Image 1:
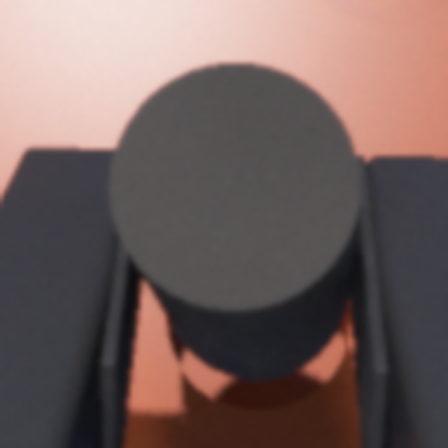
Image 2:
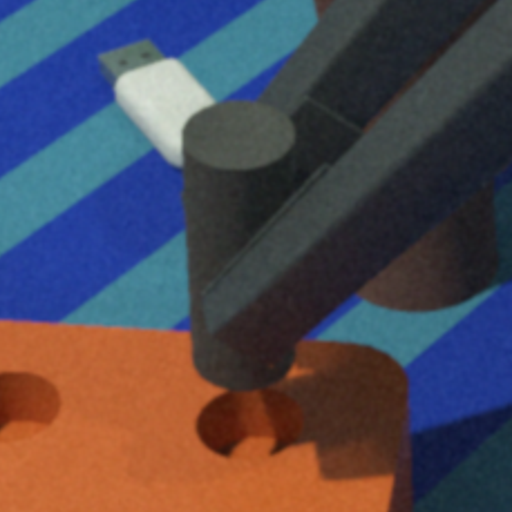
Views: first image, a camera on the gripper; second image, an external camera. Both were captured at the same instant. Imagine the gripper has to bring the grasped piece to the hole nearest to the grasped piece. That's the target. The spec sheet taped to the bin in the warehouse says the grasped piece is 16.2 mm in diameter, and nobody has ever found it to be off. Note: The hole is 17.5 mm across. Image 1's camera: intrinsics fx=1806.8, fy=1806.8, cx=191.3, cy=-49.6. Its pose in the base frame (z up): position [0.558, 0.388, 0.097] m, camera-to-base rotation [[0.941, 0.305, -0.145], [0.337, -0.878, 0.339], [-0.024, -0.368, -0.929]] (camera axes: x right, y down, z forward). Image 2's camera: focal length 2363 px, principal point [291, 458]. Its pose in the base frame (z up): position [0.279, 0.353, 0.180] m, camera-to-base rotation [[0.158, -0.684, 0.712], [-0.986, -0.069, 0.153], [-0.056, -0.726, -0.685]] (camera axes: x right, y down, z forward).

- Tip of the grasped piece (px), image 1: [255, 285]
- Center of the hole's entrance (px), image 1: [258, 315]
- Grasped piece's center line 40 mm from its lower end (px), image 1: [236, 192]
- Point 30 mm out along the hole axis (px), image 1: [262, 247]
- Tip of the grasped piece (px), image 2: [243, 355]
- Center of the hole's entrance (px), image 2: [249, 422]
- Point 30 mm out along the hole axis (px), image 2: [236, 277]
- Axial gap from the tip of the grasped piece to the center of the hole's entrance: 14.5 mm
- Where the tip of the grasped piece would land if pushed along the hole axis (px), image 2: [249, 424]
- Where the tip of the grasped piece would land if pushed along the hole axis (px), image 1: [254, 315]

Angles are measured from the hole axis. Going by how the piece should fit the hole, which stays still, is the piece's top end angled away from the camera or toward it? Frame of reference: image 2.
The top end is angled 2.1 degrees toward the camera.

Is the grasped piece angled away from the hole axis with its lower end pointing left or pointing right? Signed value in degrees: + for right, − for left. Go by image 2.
-2.7

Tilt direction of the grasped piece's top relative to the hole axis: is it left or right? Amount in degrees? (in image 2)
Right, 2.7°

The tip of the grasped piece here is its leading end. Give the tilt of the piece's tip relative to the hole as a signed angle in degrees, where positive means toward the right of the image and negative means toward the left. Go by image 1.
+2.4°

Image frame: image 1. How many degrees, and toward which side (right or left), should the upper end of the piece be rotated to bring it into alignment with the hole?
2.4° to the right

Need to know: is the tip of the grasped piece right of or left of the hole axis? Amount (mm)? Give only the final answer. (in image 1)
Left, 0.3 mm
